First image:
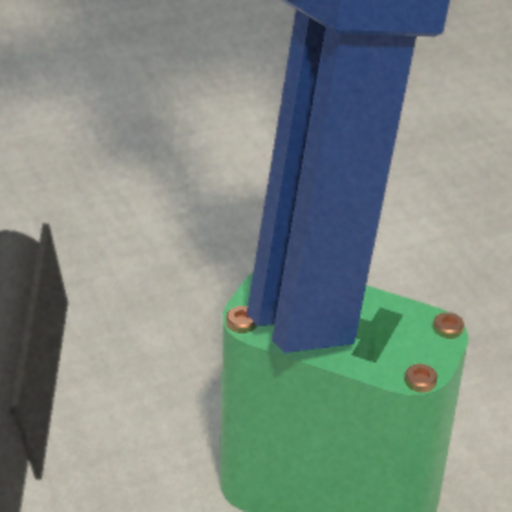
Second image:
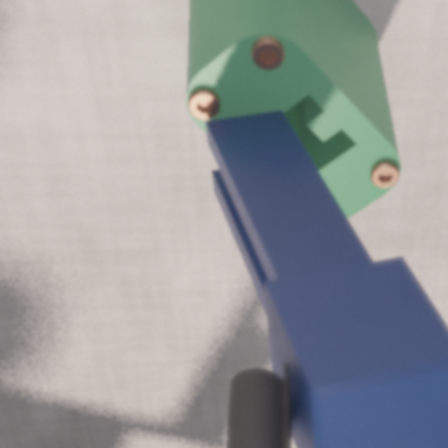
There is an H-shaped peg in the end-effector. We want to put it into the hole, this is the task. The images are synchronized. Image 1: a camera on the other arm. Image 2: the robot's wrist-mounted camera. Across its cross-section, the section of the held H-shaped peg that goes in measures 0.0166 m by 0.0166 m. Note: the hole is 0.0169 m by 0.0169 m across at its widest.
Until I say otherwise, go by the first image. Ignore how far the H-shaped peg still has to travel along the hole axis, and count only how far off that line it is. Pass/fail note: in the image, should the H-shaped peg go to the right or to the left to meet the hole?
To the right

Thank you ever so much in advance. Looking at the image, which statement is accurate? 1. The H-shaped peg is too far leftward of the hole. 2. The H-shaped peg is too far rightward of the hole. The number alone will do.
1

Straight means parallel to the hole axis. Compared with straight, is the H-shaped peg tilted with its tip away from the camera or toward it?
It's tilted with its tip toward the camera.

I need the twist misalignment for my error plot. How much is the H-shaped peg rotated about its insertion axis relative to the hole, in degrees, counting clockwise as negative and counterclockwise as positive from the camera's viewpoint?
-39°

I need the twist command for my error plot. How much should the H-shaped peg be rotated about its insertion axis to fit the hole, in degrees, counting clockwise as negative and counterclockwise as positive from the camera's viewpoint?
39°

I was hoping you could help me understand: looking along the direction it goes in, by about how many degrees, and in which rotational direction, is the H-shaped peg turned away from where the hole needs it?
39° clockwise

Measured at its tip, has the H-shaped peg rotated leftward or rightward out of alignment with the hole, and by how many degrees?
Leftward, 5°

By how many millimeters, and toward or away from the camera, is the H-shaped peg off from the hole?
6 mm toward the camera.

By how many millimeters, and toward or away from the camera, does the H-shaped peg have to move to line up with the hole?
6 mm away from the camera.
